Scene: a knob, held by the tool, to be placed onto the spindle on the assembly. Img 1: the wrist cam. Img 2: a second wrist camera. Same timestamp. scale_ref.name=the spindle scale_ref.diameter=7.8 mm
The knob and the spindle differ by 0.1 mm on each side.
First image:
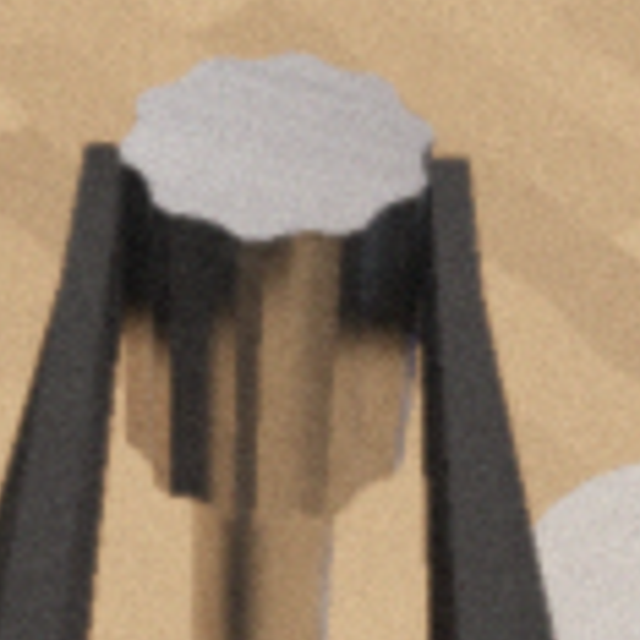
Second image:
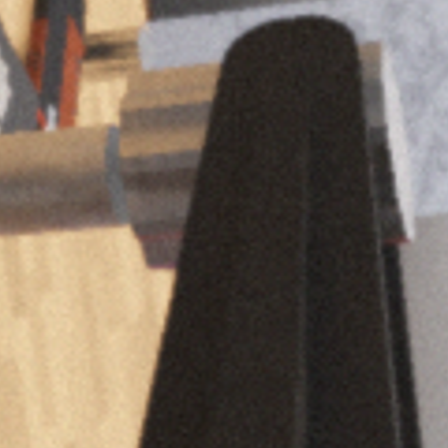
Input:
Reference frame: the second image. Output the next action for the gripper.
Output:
It's lined up and straight, so slide it straight on.
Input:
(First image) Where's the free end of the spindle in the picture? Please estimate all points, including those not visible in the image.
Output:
(265, 448)
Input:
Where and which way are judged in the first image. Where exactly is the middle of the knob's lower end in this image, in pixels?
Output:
(267, 423)
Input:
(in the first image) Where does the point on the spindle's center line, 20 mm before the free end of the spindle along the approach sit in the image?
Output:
(276, 155)
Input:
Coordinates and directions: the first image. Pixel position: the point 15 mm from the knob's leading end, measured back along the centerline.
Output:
(275, 204)
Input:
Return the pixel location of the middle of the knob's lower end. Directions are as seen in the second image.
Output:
(145, 172)
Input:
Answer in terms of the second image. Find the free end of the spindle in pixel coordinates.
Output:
(119, 174)
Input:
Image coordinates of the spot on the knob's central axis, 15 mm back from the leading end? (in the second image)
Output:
(345, 149)
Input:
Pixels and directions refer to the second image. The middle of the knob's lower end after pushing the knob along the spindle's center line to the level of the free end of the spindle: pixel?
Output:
(119, 175)
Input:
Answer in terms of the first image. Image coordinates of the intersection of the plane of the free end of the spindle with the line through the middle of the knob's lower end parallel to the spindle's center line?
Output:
(266, 449)
